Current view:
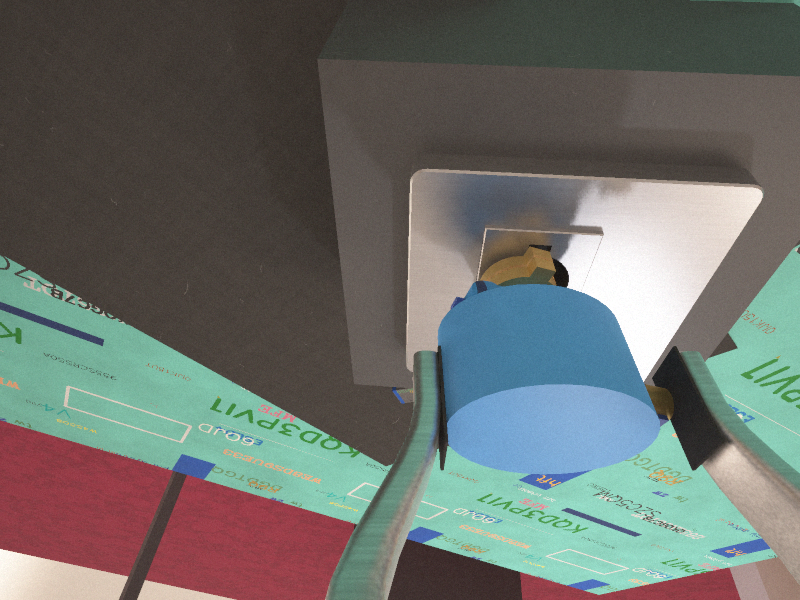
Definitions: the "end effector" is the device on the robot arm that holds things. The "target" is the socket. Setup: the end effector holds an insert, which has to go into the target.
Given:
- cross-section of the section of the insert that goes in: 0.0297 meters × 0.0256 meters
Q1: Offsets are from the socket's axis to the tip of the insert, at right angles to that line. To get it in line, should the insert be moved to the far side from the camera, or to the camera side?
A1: To the far side from the camera, 2 mm.

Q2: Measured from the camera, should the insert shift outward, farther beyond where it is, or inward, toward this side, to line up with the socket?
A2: Outward

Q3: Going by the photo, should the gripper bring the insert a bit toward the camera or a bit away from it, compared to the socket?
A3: A bit away from the camera, 2 mm.

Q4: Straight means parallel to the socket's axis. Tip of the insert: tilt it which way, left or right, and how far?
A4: 5° to the right

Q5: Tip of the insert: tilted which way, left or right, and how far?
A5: 5° to the left

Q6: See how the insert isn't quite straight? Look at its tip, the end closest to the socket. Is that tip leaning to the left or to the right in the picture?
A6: Left

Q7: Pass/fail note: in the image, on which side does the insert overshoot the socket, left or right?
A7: Left

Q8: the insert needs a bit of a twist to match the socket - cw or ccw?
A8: ccw
